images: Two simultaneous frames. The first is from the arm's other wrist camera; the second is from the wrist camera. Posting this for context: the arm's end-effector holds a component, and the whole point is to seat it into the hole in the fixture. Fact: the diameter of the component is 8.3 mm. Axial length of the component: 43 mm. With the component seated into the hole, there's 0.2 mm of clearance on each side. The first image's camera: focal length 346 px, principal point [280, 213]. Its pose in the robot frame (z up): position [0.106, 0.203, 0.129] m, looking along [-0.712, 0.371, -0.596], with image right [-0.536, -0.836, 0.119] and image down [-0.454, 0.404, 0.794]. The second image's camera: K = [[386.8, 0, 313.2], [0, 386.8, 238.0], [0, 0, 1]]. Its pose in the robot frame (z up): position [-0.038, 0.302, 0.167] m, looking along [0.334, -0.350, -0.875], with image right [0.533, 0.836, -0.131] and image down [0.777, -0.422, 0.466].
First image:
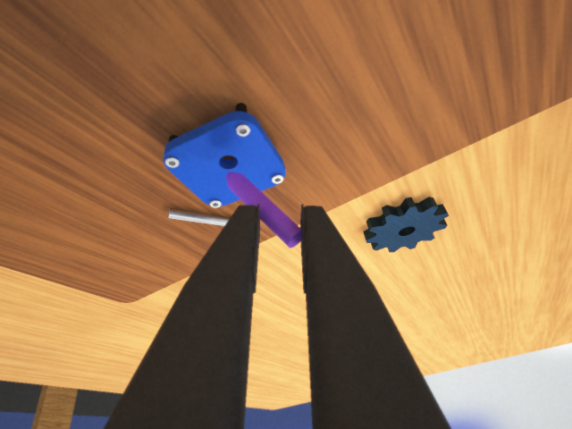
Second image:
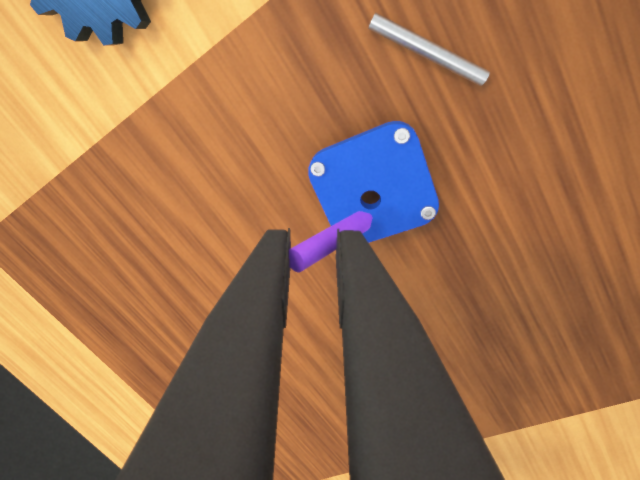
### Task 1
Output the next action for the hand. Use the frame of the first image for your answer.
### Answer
Tilt the component's tail end 33° to the left and 4° further from the camera, pivoting on its tip. Move the component 3.1 mm further from the camera. Then guide it straight in.
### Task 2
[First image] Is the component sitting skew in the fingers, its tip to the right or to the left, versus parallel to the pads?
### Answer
Left
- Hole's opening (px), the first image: [228, 162]
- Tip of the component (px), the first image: [229, 174]
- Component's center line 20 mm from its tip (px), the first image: [257, 202]
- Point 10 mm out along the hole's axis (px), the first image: [229, 178]
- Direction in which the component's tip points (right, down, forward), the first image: [-0.64, -0.60, 0.47]
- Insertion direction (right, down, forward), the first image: [-0.12, -0.79, 0.60]
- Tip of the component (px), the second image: [369, 217]
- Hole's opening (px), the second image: [370, 200]
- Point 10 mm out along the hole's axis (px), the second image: [370, 209]
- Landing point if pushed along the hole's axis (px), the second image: [369, 206]
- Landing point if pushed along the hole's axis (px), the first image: [228, 157]
